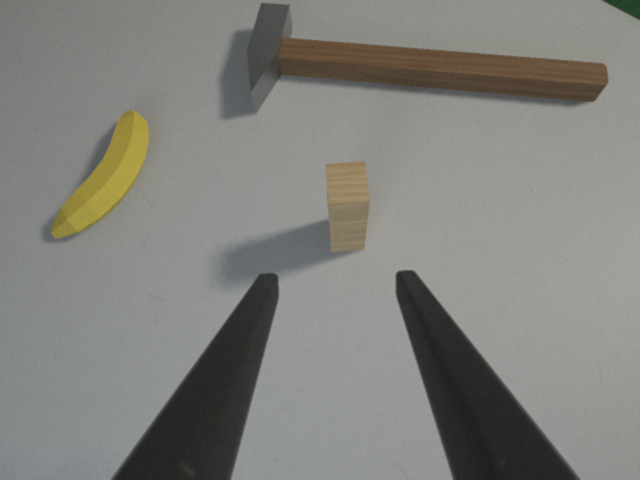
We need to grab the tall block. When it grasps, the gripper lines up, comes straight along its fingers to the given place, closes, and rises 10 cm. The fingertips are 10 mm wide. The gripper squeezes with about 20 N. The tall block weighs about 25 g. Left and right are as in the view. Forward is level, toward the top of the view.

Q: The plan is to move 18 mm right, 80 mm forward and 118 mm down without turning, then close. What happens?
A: A finger hits the tall block on the way in.

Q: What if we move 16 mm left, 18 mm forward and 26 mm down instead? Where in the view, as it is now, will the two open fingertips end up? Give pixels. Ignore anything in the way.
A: [250, 264] and [346, 262]

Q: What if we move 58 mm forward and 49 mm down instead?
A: [295, 203] and [376, 201]
